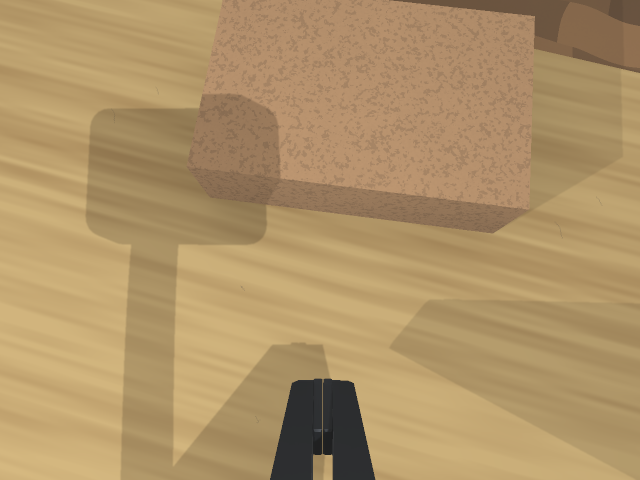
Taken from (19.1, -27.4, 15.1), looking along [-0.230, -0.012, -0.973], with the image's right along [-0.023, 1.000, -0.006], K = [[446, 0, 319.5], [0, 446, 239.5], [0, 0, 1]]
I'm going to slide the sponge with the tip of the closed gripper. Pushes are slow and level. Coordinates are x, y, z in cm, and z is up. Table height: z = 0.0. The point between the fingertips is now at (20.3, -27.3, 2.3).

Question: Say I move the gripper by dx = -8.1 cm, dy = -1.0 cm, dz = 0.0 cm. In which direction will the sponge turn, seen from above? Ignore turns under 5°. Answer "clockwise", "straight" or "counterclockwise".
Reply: clockwise

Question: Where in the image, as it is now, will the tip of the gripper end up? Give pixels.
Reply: (296, 119)

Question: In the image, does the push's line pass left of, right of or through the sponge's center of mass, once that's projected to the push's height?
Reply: Left of it
